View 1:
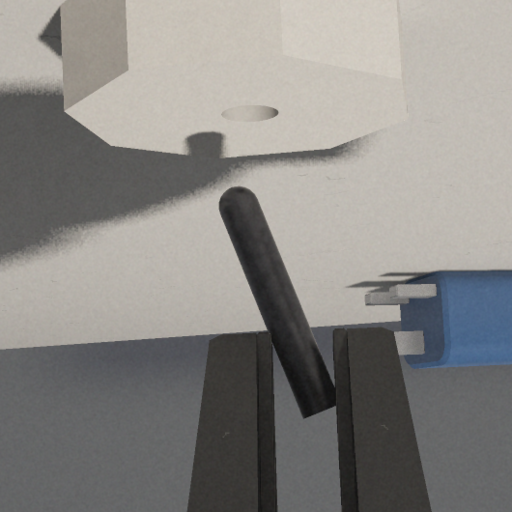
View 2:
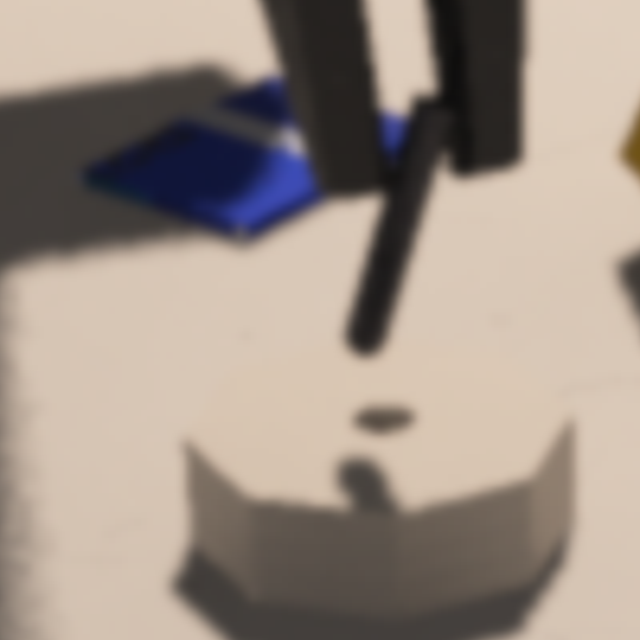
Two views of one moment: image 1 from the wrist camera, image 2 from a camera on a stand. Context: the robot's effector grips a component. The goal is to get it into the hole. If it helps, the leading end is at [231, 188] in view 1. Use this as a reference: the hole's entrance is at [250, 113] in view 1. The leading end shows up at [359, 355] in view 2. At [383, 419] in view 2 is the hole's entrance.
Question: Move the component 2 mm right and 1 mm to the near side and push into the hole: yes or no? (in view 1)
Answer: No. Swing the component's rear end 19° left, pivoting on its leading end. Then make that move, and guide it straight in.
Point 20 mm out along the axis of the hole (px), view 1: [259, 294]
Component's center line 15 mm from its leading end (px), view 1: [282, 313]
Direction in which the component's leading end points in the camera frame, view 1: [-0.38, -0.92, 0.07]
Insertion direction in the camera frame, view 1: [-0.06, -0.99, 0.08]
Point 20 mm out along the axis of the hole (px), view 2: [375, 232]
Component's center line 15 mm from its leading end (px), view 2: [401, 213]
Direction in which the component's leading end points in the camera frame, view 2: [-0.29, 0.84, 0.46]
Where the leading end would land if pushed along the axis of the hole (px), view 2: [363, 429]
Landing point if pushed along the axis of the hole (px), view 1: [227, 117]
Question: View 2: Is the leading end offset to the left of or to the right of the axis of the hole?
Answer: Left
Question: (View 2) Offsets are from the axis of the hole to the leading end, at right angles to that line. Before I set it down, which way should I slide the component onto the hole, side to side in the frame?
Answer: Right
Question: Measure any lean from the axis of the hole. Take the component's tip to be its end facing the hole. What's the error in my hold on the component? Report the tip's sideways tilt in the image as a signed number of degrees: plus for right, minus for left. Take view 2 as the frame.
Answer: -18°
